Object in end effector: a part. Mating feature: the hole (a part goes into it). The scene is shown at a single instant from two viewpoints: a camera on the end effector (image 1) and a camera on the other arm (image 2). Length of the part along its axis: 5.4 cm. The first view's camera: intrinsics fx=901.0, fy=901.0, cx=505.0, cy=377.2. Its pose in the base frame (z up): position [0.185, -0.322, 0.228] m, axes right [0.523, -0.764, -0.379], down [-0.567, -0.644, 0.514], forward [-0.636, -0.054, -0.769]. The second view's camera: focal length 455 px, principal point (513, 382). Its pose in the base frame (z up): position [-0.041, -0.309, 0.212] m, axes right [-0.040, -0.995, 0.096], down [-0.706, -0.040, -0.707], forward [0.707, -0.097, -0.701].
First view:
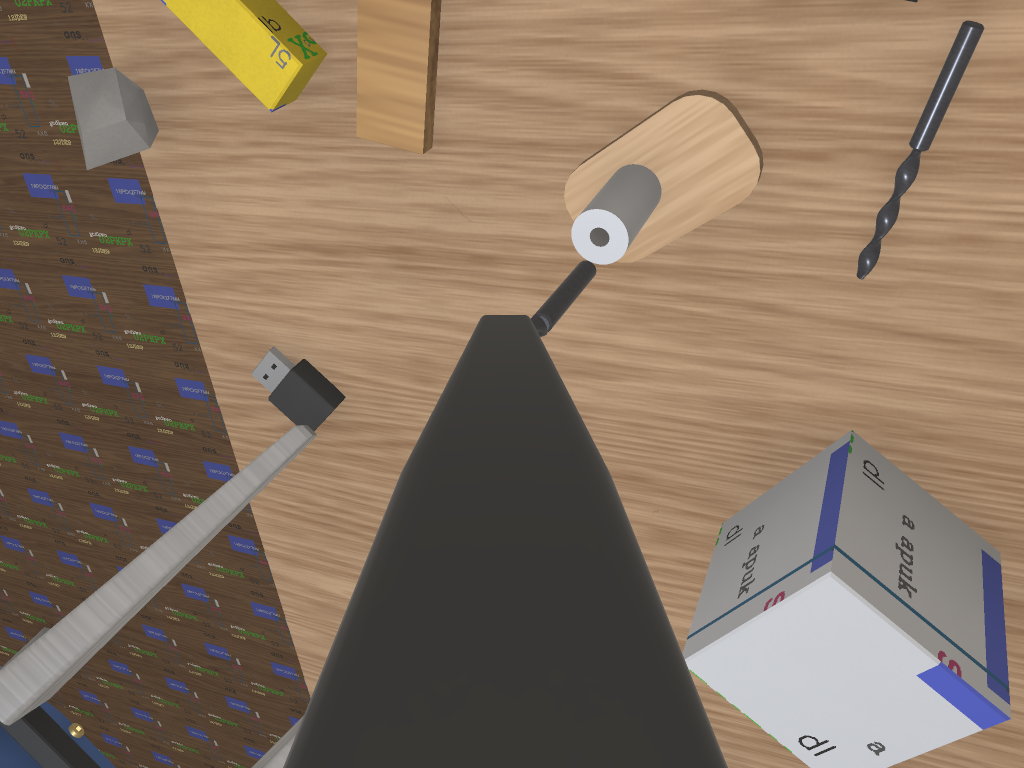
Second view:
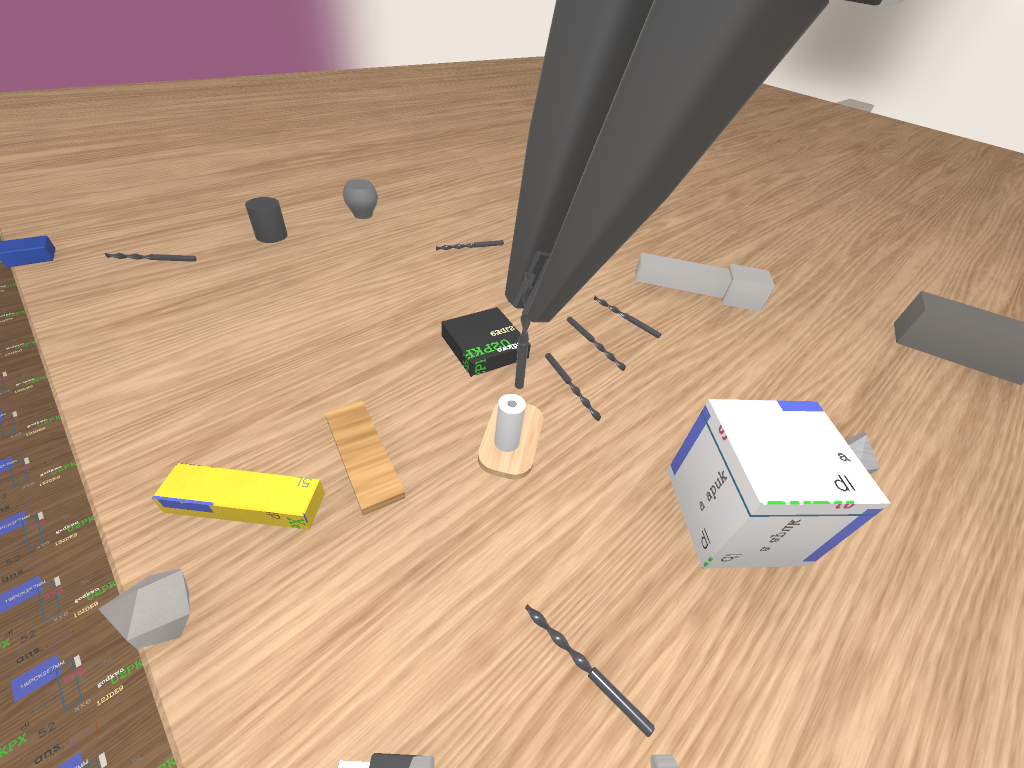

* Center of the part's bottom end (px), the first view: (587, 269)
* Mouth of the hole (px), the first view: (599, 237)
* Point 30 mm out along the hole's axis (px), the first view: (549, 303)
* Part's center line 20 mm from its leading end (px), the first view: (549, 313)
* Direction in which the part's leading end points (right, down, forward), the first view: [0.40, -0.49, 0.77]
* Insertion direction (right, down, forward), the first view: [0.38, -0.51, 0.77]
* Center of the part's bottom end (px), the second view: (519, 386)
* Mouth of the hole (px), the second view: (512, 403)
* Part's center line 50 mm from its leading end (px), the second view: (528, 284)
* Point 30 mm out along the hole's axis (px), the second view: (519, 352)
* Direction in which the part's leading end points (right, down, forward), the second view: [-0.06, 0.71, 0.70]
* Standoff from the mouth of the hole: 11.6 mm
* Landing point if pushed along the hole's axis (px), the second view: (516, 404)
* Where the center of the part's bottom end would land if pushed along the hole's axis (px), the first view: (604, 245)

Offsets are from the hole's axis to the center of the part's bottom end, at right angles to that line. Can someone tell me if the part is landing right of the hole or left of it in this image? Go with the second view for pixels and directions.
It's landing right of it.

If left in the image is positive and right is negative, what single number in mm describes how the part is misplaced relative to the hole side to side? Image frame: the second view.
-2.0 mm

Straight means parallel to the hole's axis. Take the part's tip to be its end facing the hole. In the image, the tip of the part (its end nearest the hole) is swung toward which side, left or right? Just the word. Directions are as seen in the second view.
right

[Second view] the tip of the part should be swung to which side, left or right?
left

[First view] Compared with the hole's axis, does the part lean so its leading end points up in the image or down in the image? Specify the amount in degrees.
Down, 1 degree

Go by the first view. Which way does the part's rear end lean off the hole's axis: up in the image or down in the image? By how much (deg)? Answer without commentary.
Up, 1 degree
